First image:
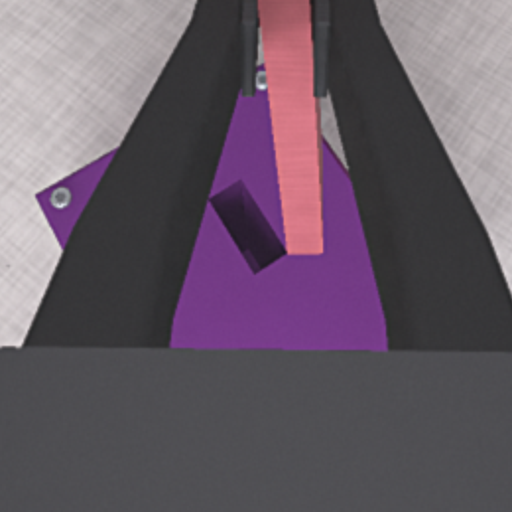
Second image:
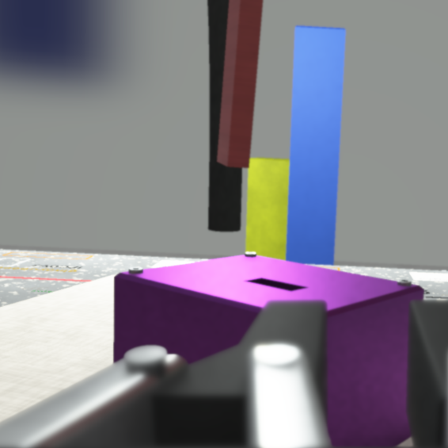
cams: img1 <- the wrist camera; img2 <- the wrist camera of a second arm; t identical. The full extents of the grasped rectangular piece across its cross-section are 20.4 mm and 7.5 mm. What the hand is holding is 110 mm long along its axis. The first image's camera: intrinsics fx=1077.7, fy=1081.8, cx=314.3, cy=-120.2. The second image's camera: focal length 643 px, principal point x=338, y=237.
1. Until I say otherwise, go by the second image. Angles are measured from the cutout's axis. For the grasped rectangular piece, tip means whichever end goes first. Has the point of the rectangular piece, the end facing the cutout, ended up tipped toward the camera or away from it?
Away from it
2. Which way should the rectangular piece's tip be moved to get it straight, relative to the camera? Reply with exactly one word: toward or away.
toward
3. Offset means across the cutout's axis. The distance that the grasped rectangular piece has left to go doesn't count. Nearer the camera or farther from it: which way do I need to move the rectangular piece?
Nearer the camera.
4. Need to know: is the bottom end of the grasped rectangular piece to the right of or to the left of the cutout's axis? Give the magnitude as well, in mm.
16.6 mm left
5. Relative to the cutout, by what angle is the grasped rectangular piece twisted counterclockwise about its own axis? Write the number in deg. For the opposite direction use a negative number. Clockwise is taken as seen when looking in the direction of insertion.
-34
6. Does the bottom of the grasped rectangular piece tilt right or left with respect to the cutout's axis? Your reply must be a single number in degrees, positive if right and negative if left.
-3
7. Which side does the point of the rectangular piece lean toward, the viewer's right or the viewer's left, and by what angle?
The viewer's left, 3°
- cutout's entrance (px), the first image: x=247, y=225
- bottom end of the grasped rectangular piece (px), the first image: x=305, y=206
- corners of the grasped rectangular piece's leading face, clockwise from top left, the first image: x=289, y=162, x=323, y=162, x=323, y=253, x=287, y=253
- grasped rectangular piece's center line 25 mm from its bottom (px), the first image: x=301, y=153
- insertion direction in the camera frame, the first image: [-0.01, 0.61, 0.79]
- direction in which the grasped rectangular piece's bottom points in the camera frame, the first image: [0.03, 0.65, 0.76]
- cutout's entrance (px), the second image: x=275, y=284
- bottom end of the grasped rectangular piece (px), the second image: x=232, y=164
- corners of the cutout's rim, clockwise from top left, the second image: x=242, y=280, x=261, y=277, x=309, y=287, x=291, y=291
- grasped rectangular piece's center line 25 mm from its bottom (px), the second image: x=238, y=92
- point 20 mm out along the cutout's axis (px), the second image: x=277, y=228
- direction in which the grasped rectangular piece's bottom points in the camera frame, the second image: [-0.11, 0.98, 0.17]
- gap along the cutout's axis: 41.1 mm
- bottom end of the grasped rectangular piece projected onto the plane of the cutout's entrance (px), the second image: x=229, y=279
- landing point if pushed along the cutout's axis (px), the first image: x=304, y=269
